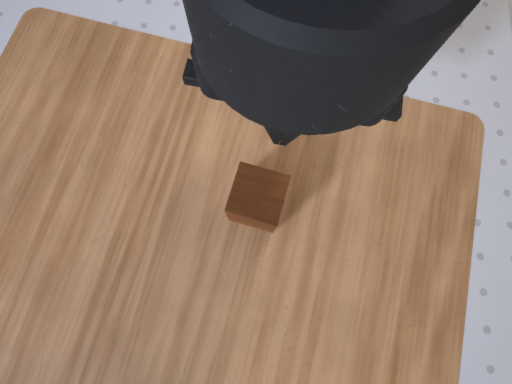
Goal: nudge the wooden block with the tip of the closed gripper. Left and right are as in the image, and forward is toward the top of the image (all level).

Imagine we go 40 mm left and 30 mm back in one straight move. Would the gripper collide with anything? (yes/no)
yes
